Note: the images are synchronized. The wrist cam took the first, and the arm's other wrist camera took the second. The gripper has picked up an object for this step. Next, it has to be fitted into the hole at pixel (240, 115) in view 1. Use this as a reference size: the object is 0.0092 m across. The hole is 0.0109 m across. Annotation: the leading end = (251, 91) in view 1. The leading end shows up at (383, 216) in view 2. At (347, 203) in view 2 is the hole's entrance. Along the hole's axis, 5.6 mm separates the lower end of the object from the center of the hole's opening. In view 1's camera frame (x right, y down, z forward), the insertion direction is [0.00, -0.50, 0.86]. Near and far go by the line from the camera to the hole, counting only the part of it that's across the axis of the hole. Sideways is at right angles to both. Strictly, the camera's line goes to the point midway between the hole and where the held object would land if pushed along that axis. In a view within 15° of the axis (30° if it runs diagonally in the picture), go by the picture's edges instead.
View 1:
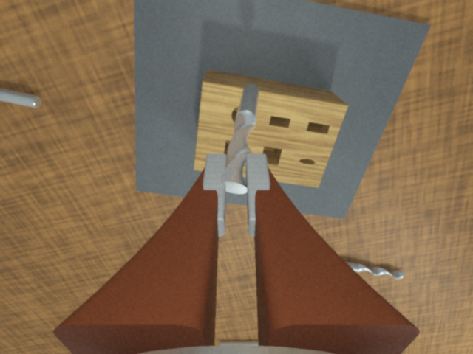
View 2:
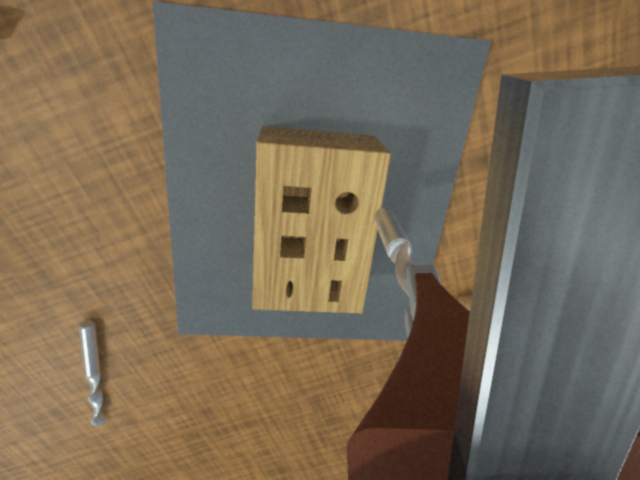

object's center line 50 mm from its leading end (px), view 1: (244, 129)
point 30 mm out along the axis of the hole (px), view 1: (241, 134)
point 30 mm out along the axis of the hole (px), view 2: (357, 230)
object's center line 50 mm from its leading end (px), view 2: (404, 260)
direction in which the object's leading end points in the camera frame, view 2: [0.01, -0.36, 0.93]
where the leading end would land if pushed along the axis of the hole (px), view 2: (381, 211)
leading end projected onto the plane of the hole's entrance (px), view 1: (250, 88)

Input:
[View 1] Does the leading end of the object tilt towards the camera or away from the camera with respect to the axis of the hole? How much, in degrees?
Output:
towards, 4°

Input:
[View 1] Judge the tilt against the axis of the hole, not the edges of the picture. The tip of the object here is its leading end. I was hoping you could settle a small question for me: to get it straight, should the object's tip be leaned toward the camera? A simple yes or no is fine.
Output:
No

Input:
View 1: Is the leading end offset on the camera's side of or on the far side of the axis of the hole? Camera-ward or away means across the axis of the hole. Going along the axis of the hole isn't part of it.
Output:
camera's side

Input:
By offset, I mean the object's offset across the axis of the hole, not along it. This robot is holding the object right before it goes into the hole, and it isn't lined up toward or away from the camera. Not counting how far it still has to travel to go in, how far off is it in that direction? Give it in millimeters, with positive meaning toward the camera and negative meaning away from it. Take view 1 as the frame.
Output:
+15.2 mm
